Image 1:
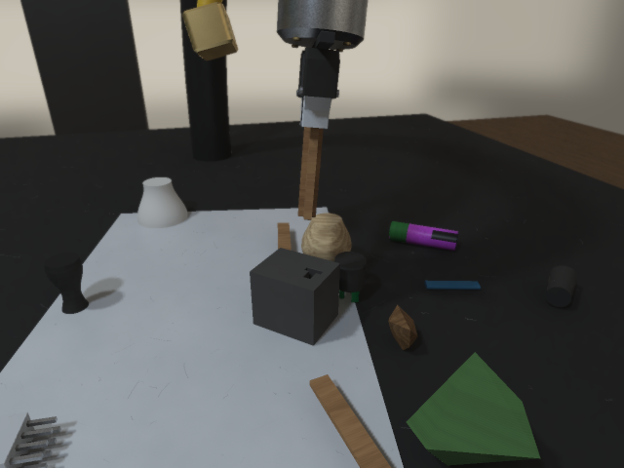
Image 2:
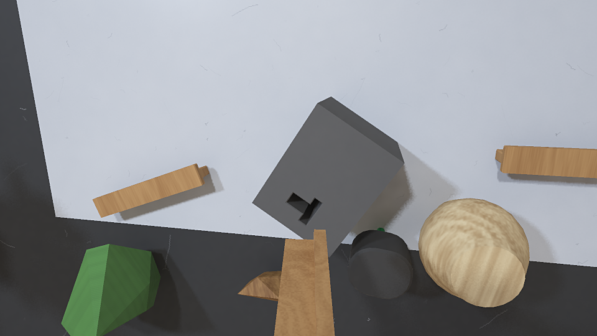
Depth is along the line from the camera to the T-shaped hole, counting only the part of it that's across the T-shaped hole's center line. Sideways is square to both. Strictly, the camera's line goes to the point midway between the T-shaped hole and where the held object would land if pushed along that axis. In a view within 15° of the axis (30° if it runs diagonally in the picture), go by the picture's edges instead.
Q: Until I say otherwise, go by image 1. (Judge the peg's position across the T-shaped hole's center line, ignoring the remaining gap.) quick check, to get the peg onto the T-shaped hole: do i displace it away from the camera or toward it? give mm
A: toward the camera, 9.1 mm
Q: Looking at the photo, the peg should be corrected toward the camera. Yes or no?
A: Yes
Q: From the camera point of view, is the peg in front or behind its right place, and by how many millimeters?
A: Behind, 9.1 mm
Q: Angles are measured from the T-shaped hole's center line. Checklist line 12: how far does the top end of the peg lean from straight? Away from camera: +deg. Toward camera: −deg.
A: 10°
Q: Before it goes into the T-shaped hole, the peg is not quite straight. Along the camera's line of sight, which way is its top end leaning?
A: Away from the camera
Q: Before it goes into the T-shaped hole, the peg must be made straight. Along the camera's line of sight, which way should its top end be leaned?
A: Toward the camera
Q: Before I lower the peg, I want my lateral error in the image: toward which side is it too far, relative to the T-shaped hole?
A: The left.
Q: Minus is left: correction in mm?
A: 2.7 mm
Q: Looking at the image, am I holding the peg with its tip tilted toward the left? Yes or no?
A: Yes
